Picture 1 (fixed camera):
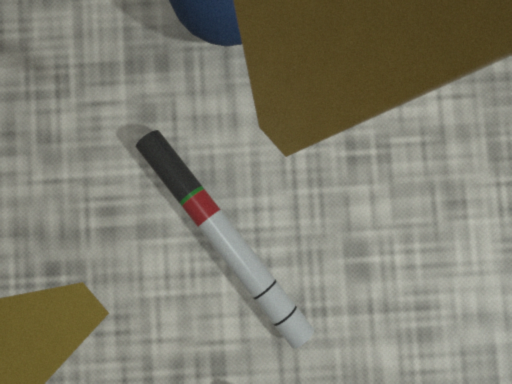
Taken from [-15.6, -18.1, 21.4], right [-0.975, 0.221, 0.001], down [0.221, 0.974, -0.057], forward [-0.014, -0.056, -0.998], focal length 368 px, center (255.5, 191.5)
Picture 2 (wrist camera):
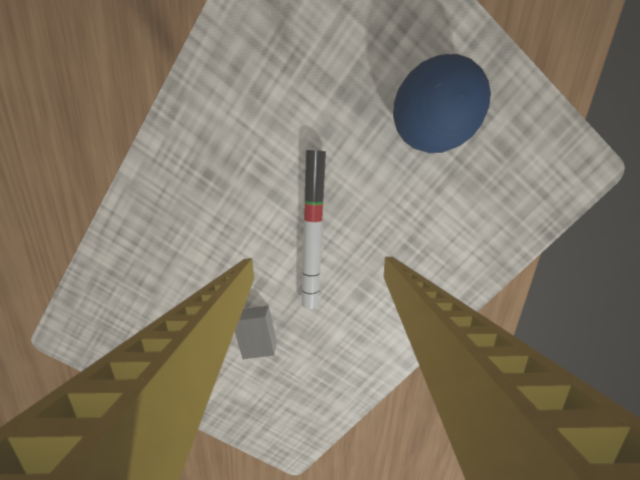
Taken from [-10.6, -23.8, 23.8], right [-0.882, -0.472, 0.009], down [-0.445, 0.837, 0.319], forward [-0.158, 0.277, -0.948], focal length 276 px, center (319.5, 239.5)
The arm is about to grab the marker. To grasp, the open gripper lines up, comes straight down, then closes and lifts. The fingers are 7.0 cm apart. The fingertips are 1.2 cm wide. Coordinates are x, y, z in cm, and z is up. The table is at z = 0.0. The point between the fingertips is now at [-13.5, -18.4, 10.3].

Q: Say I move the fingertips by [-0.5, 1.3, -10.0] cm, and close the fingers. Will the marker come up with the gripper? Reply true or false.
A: true

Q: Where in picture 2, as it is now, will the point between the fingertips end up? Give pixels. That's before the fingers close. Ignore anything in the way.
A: [316, 235]
